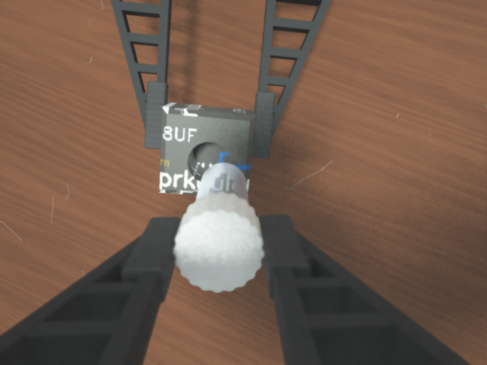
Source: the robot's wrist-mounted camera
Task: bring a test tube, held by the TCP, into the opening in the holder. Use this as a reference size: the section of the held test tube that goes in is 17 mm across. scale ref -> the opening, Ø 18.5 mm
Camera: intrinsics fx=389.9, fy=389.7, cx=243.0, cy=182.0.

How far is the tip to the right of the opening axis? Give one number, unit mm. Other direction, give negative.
+6.7

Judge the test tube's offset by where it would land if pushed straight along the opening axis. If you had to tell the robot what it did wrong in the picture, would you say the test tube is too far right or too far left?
I'd say it's too far right.

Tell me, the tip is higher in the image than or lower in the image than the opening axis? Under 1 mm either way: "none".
Lower

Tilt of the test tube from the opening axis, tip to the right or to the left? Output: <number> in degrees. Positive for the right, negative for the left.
0

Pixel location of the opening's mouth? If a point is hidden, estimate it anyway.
(208, 163)

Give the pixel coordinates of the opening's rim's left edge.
(187, 163)

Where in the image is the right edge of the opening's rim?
(230, 163)

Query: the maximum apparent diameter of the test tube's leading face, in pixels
40 px

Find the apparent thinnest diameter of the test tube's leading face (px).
38 px

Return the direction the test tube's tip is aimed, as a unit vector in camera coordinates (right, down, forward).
[-0.03, -0.27, 0.96]

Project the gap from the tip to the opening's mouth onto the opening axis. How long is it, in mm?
Hard to tell from nearly end-on: probably 9 to 27 mm. A look from the side would settle it.

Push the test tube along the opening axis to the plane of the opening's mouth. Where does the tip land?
(224, 169)

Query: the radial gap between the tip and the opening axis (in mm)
7.3 mm
